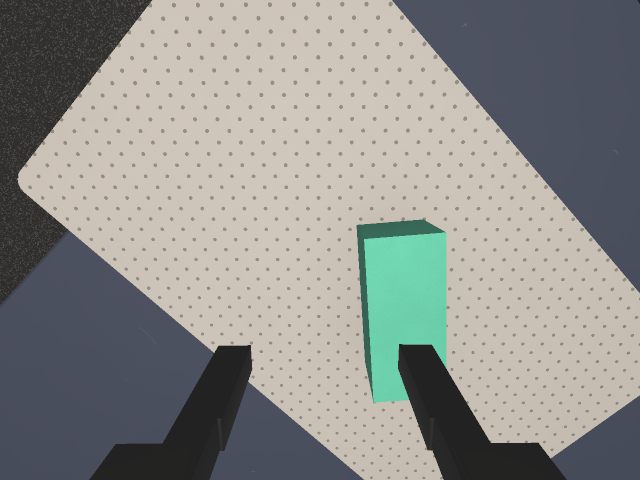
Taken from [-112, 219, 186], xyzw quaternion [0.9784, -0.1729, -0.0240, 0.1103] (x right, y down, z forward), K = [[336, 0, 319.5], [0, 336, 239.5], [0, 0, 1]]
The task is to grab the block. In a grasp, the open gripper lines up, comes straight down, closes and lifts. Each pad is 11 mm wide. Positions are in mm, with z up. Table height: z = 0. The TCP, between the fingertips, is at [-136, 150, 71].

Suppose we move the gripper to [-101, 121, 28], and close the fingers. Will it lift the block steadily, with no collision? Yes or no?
Yes

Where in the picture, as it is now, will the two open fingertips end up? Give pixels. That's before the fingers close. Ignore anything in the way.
[353, 337] and [462, 337]

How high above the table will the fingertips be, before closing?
28 mm

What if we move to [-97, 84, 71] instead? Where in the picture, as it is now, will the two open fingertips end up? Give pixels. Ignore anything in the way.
[401, 462] and [537, 462]

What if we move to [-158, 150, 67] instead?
[203, 368] and [344, 367]

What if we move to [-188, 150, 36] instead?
[170, 348] and [283, 348]

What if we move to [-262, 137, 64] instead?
[5, 460] and [130, 459]

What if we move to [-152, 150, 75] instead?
[210, 376] and [360, 375]

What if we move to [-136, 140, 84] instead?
[255, 403] and [415, 402]

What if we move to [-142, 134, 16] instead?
[273, 329] and [375, 328]

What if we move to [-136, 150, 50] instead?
[261, 330] and [388, 330]
